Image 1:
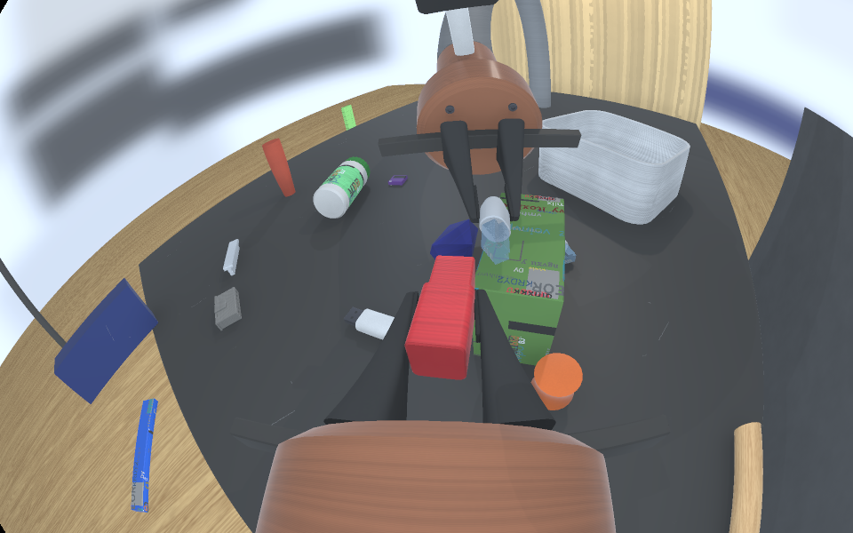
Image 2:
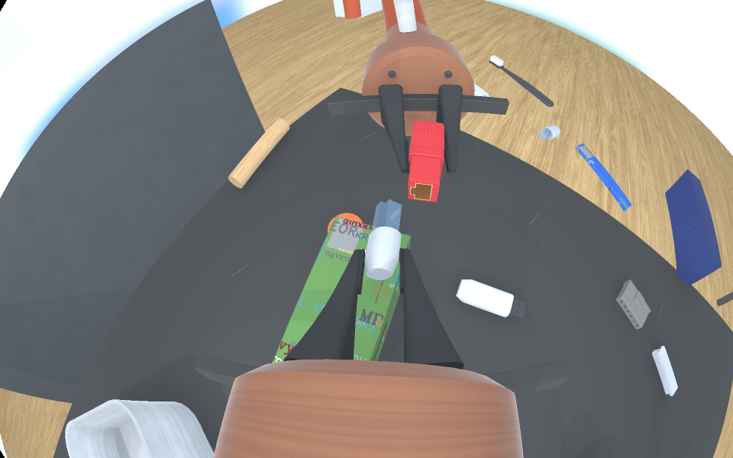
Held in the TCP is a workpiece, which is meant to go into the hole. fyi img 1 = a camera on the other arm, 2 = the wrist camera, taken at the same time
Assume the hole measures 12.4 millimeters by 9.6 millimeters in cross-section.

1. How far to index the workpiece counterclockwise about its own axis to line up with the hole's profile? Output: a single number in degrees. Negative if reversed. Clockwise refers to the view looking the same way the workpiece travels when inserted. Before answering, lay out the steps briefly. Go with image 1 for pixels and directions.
Across its tip, its midline runs from [486, 257] to [504, 249]
Matched to the hole, that would run from [484, 253] to [505, 254]
So it's rolled about 31° clockwise
=> +31

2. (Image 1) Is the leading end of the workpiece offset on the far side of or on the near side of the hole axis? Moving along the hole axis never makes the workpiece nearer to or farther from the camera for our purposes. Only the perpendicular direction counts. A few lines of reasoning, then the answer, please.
Image 1: tip at [495, 253], hole at [456, 271]
Image 2: tip at [389, 208], hole at [423, 192]
Let g be the gap along the axis, d the offset away from image 1's camera, and s the offset to the right in image 1
s ≈ 14.5 mm
In image 1 it looks 10.4 mm out along the axis: 0.66 g - 0.75 d + 0.07 s = 10.4
In image 2 it looks 9.0 mm out along the axis: 0.82 g + 0.57 d + 0.06 s = 9.0
Solving: g = 11.5 mm, d = -2.4 mm
=> Near side

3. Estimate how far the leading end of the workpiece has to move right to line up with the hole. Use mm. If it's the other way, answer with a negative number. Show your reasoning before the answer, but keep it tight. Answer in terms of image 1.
Tip at [495, 253], hole at [456, 271]
Gap along the axis ≈ 11.5 mm
Pushed straight in, it lands at [494, 272]
Its miss has a component of 37.8 px right
Scale that way ≈ 2.6 px/mm
Offset = 37.8 / 2.6 = 14.5 mm
=> -14.5

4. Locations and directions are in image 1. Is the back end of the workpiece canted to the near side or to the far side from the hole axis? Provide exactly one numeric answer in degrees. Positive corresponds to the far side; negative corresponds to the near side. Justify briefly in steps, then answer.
Tip at [495, 253]
30 mm back along its center line: [494, 210]
If it were straight, that would be at [497, 216]
The difference has a component of 6.2 px to the near side
At about 1.79 px/mm, that's 6.2 / 1.79 = 3.5 mm
Its back end leans asin(3.5 / 30) = 7° that way, so its tip points to the far side
=> -7

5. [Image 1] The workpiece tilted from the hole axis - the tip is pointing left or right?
Right

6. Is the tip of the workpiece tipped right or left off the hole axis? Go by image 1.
Right

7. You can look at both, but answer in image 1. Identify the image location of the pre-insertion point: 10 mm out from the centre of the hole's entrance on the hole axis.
[459, 255]

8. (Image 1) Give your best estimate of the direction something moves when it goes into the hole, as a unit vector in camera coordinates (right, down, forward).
[-0.20, 0.64, -0.74]

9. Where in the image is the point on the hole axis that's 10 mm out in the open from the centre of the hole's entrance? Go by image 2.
[421, 209]

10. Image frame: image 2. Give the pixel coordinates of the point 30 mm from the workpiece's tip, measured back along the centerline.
[380, 267]

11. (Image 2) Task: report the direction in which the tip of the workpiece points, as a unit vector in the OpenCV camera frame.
[0.16, -0.83, 0.53]

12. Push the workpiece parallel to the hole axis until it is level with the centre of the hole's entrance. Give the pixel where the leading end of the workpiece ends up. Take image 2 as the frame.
[392, 187]

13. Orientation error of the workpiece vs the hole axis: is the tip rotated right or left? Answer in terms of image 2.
Left

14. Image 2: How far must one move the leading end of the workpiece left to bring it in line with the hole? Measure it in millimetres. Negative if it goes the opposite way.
-14.7
